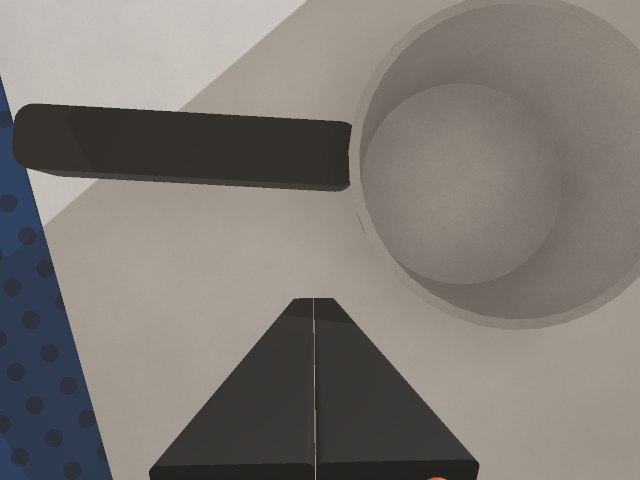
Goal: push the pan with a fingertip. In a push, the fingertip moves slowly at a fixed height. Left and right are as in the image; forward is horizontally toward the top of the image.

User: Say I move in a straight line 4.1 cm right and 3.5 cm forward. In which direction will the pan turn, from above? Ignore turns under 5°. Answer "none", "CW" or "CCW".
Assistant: none
